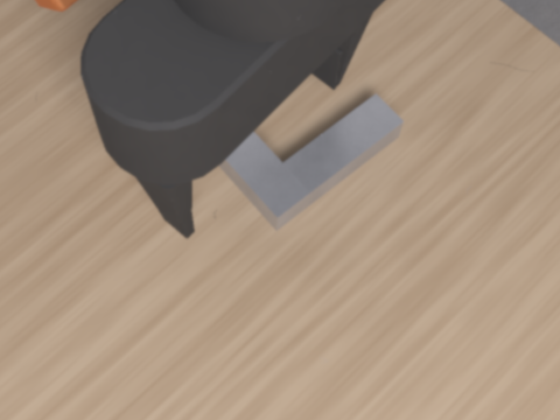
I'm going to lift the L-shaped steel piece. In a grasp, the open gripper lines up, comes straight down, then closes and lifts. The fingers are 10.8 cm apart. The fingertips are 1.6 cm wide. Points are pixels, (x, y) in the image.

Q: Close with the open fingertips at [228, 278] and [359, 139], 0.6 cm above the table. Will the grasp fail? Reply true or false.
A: true
